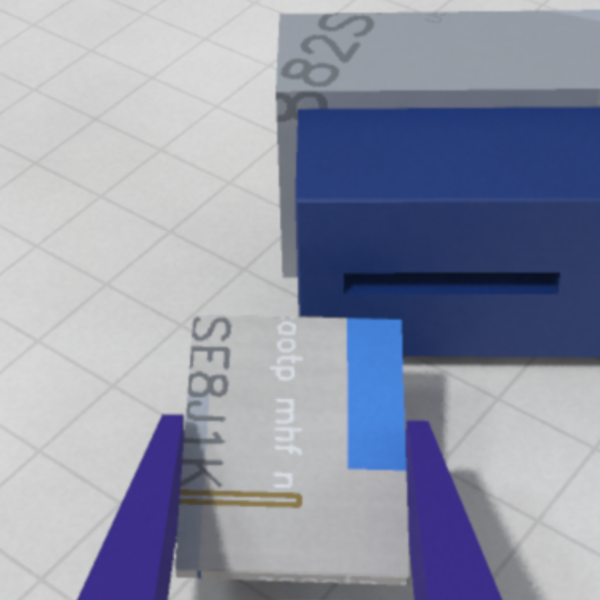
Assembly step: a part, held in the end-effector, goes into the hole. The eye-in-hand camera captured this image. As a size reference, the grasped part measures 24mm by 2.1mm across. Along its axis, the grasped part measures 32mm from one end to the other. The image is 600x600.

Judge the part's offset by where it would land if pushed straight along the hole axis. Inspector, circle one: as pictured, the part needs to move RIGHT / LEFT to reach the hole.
Right
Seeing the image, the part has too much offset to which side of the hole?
The left
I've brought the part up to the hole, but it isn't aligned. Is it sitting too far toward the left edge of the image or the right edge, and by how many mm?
The left edge, 18.1 mm
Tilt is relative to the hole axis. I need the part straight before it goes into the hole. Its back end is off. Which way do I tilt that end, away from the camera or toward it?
Toward the camera.
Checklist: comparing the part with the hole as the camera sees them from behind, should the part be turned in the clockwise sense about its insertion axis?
No
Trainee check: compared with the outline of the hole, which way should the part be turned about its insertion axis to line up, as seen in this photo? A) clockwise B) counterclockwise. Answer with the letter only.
B
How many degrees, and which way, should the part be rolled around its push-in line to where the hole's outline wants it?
2° counterclockwise.
